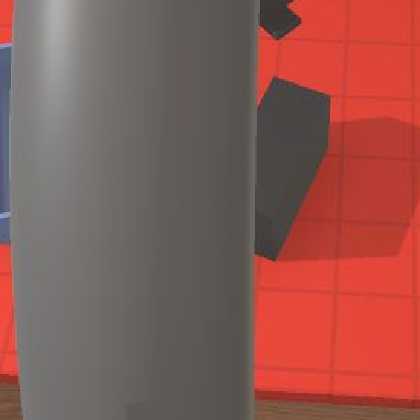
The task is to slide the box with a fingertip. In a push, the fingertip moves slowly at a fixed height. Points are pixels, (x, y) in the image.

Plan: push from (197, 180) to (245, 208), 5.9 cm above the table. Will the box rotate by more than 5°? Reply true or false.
true
